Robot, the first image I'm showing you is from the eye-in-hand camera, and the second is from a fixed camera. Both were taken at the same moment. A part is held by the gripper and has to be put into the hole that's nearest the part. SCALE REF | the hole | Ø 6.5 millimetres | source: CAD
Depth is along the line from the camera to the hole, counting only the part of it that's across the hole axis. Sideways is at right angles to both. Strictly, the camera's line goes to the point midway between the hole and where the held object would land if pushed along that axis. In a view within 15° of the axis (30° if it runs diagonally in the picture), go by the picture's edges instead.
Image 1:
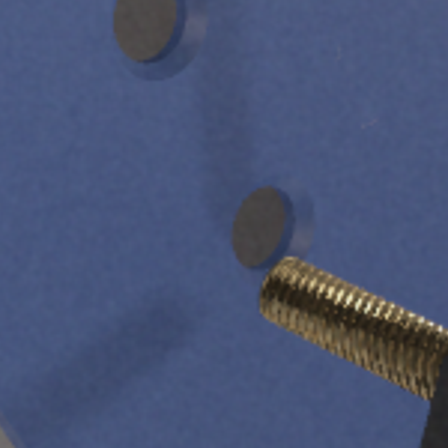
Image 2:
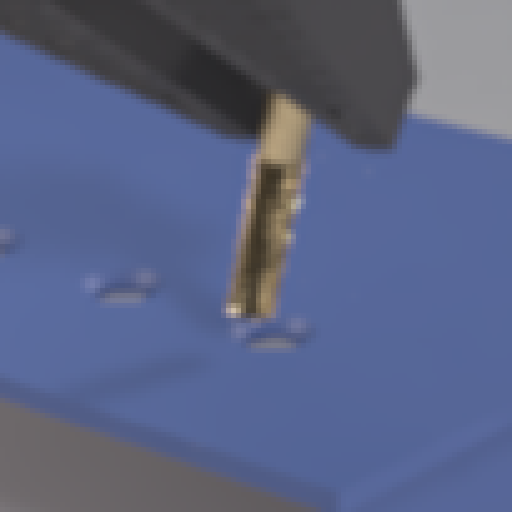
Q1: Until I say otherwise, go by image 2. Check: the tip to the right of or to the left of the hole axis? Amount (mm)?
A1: 2.1 mm left

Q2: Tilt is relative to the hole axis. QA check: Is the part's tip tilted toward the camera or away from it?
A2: The tip is tilted 8° away from the camera.

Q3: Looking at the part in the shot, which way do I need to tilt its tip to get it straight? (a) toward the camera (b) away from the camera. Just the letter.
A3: a

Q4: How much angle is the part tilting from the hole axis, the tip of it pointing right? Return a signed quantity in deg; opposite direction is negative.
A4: -10

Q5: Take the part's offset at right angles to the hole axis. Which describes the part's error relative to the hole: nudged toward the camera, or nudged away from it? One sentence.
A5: It's nudged toward the camera.

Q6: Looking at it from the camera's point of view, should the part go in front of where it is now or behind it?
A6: behind

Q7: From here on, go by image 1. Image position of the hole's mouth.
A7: (273, 231)

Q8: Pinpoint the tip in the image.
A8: (278, 287)

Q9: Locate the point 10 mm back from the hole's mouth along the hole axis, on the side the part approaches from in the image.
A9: (368, 260)

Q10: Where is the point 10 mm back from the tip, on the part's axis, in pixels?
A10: (388, 340)

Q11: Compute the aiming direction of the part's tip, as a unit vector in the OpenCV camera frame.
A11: [-0.77, -0.24, 0.59]

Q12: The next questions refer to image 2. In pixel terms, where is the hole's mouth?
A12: (272, 332)

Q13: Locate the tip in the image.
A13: (250, 309)

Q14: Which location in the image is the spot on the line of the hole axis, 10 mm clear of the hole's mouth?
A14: (272, 237)

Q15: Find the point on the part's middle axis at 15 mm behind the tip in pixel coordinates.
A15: (277, 174)

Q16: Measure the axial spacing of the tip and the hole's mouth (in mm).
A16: 3.9

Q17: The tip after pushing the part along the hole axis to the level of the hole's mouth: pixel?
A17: (251, 346)

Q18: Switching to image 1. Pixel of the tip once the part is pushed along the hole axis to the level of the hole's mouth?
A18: (243, 275)
